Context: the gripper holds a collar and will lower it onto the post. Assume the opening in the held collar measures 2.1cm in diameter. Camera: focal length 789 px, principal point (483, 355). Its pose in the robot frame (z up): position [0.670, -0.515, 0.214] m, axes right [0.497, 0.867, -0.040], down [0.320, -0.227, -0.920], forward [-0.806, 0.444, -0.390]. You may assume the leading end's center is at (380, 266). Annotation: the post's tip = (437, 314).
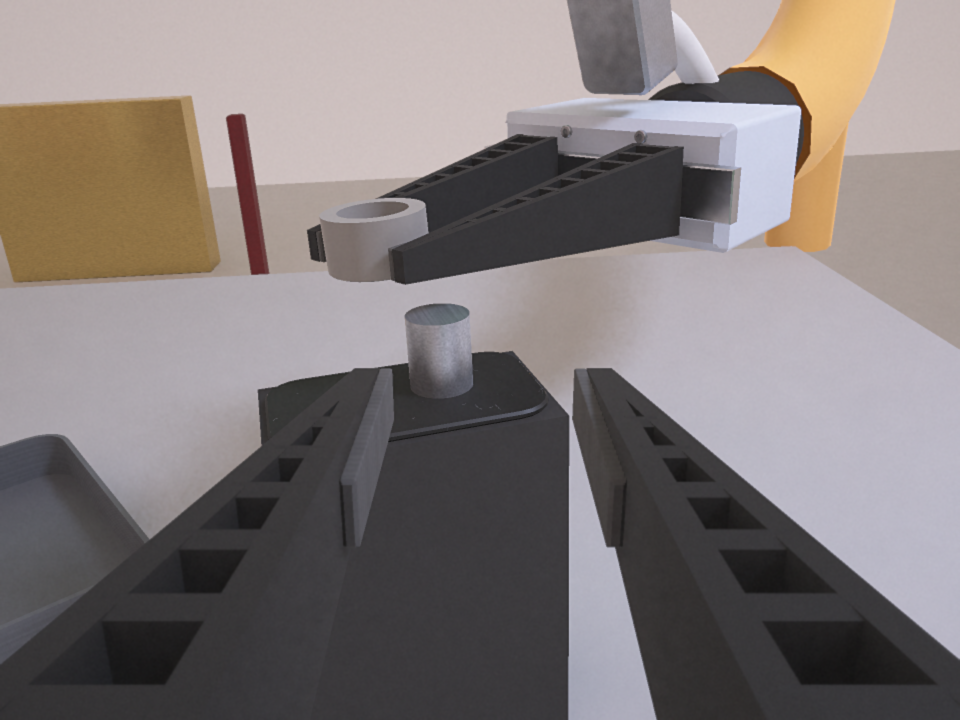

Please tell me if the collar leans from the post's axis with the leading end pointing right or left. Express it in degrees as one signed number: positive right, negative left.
+2.1
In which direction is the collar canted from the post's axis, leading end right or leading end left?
Right
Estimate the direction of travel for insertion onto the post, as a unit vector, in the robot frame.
[0.00, 0.00, -1.00]
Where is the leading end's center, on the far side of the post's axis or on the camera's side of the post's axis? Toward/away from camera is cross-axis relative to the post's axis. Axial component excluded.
Far side
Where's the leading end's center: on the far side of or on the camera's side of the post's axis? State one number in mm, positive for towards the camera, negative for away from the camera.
-12.3
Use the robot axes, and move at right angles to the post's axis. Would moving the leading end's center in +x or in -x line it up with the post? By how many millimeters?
17.4 mm +x
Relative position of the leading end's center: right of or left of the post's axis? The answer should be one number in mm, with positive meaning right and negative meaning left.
-15.5
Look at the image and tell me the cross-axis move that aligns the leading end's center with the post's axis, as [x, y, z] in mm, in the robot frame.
[17.4, 9.3, 0.0]
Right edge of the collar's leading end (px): (431, 260)
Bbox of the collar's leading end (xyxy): [328, 251, 431, 282]
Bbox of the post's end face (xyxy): [404, 303, 469, 325]
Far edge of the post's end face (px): (435, 303)
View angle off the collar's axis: 74.1°
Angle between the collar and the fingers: 90.8°
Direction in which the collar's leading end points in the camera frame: [0.08, 0.92, 0.39]
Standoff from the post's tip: 11.9 mm
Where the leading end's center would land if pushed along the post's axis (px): (383, 304)
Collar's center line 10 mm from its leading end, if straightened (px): (377, 233)
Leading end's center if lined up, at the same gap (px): (434, 274)
